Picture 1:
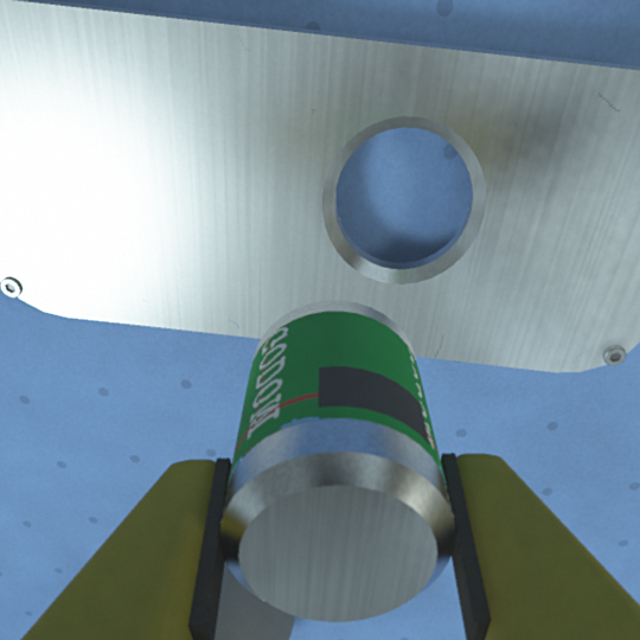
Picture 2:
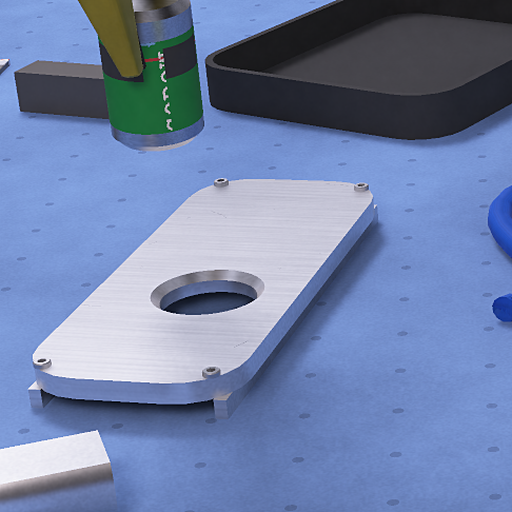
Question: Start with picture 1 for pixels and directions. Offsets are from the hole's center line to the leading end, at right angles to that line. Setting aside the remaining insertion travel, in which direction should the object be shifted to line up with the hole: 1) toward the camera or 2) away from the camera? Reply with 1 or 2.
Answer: 1

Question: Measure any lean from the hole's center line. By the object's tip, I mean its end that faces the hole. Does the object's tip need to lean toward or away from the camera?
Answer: It needs to lean toward the camera.

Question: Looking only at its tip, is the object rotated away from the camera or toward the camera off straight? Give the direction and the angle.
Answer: Away from the camera, 2°

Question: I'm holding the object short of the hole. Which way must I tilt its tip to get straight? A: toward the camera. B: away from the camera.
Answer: A

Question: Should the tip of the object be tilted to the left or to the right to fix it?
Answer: The tip should be tilted to the right.

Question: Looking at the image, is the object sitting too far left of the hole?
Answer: Yes
